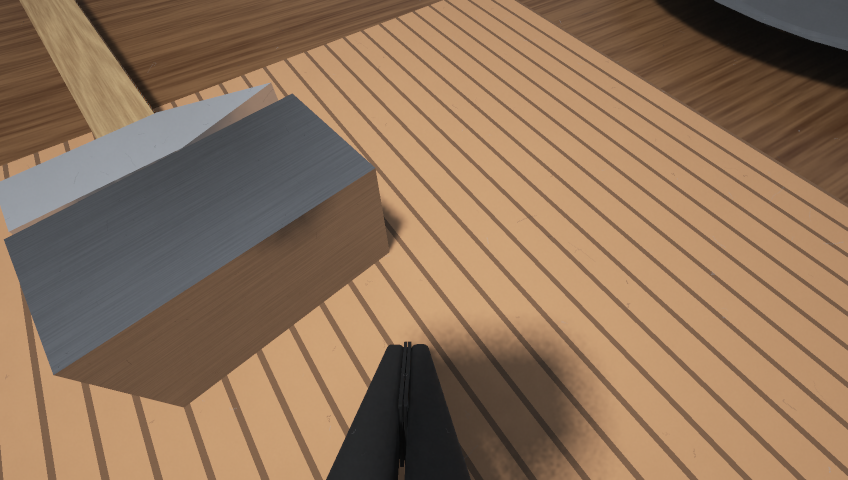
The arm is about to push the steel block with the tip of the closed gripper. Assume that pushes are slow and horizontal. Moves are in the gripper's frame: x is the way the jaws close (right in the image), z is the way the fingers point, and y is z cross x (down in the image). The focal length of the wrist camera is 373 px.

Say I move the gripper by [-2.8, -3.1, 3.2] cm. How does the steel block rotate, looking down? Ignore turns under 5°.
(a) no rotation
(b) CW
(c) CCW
c
